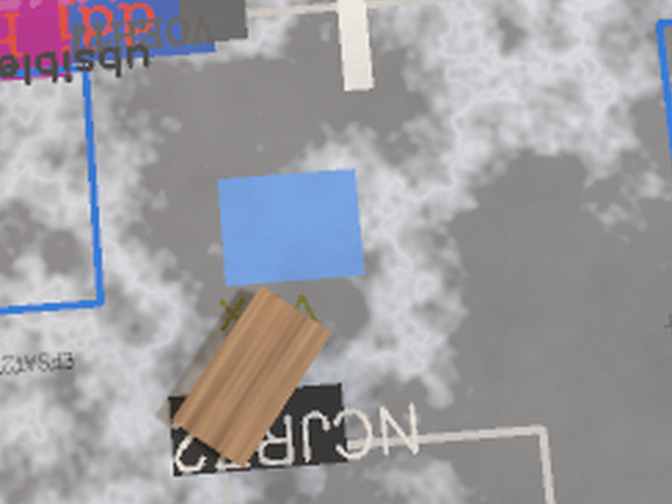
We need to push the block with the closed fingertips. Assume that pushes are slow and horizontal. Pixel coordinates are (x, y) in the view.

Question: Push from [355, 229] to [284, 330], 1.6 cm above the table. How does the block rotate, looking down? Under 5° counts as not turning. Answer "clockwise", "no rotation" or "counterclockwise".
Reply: no rotation
